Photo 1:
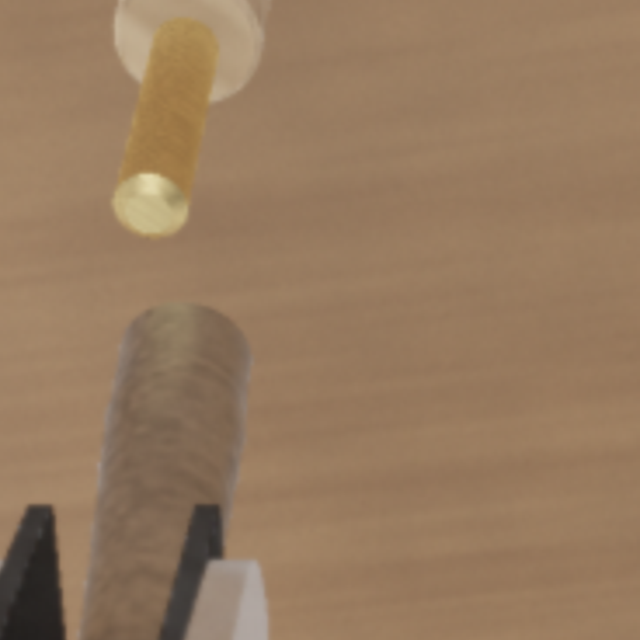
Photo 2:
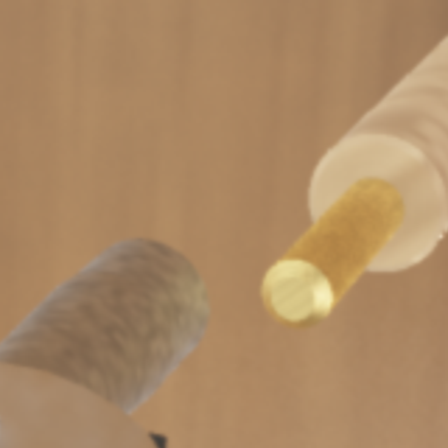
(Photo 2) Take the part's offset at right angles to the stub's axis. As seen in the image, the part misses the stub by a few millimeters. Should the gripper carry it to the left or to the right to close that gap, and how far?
To the right, 10.2 mm

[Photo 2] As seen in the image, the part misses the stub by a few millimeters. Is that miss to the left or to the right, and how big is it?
To the left, 10.2 mm
